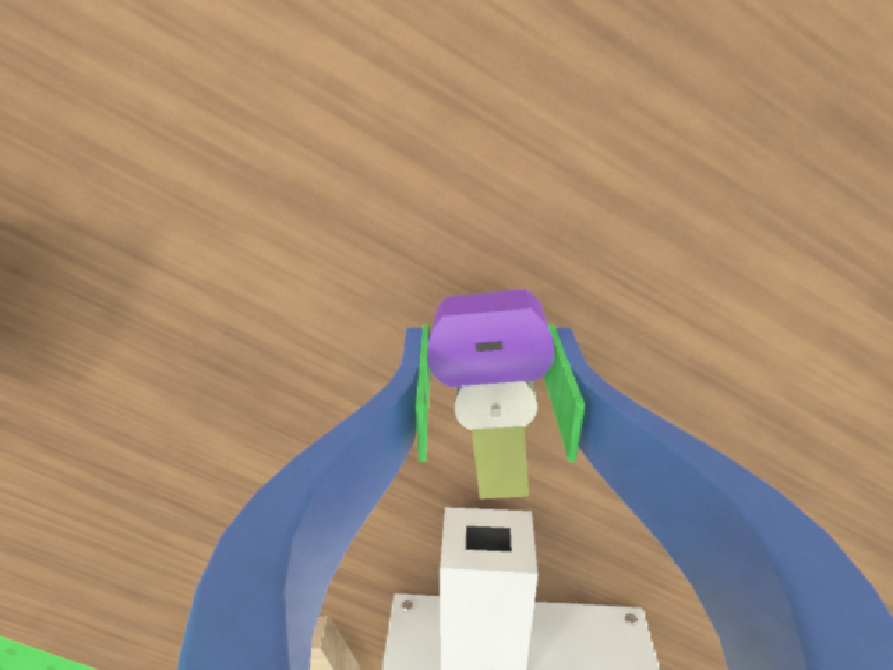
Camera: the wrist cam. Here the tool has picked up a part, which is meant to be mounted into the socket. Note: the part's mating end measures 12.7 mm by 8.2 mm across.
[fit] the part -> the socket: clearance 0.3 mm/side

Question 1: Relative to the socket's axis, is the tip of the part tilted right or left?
Right

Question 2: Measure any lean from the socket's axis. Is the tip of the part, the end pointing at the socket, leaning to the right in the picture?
Yes

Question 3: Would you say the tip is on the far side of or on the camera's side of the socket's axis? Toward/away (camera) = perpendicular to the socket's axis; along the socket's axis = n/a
Camera's side

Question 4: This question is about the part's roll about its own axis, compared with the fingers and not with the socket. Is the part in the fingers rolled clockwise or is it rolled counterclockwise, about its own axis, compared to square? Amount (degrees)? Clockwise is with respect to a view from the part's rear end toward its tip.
Clockwise, 3.6 deg

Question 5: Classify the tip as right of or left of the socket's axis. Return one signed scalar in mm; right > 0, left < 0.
3.4

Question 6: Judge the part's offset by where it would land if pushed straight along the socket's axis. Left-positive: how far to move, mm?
3.4 mm

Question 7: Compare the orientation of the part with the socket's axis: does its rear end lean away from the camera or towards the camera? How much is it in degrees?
Away, 5.6 deg

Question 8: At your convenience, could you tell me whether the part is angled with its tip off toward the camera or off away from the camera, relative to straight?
Toward
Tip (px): (503, 487)
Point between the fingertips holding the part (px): (487, 348)
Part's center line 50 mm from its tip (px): (486, 309)
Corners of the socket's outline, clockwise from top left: (465, 525), (510, 527), (512, 552), (464, 549)
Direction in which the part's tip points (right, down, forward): [0.12, 0.92, 0.37]
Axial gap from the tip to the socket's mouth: 23.1 mm
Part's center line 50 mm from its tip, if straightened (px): (515, 318)
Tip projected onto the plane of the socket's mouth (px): (499, 548)
